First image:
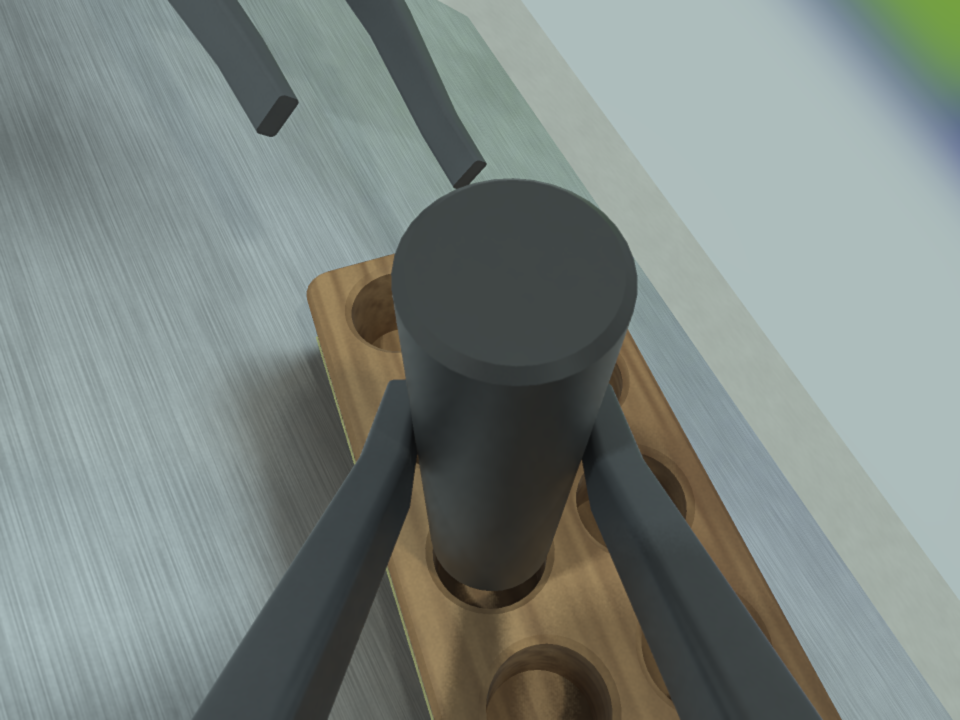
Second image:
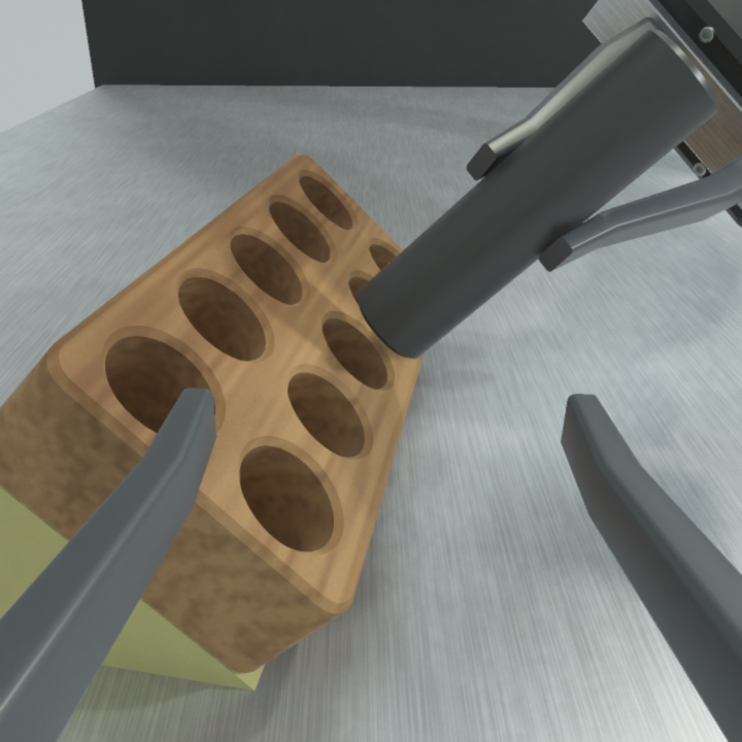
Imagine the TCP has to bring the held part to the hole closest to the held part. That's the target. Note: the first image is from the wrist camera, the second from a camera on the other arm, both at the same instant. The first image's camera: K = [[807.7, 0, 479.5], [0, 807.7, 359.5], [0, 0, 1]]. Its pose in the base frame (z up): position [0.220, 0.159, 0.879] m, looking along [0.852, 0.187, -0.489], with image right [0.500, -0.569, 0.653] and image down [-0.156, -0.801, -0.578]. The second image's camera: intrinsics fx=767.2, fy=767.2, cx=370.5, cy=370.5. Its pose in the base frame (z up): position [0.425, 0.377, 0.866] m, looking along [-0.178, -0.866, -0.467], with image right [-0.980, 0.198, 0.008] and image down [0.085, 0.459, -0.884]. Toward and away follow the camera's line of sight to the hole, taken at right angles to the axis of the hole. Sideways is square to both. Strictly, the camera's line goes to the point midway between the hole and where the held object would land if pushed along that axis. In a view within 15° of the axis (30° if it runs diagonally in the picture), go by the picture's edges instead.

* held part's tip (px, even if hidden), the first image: [491, 530]
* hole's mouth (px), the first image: [490, 548]
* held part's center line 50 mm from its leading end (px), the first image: [498, 454]
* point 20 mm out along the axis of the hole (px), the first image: [491, 519]
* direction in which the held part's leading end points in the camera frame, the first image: [-0.01, 0.46, 0.89]
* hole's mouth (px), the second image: [359, 350]
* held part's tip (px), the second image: [386, 326]
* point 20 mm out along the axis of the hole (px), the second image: [402, 312]
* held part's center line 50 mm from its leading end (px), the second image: [509, 220]
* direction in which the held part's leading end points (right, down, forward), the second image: [-0.71, 0.59, 0.38]
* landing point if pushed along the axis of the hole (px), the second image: [359, 350]
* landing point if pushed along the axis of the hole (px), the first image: [490, 548]
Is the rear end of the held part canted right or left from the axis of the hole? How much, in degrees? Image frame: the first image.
0°
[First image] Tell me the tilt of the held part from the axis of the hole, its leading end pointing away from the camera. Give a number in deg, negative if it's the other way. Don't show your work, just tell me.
4
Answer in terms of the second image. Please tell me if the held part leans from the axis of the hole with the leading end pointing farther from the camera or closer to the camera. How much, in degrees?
closer, 4°
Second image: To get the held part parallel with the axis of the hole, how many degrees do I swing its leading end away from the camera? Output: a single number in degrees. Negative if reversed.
4
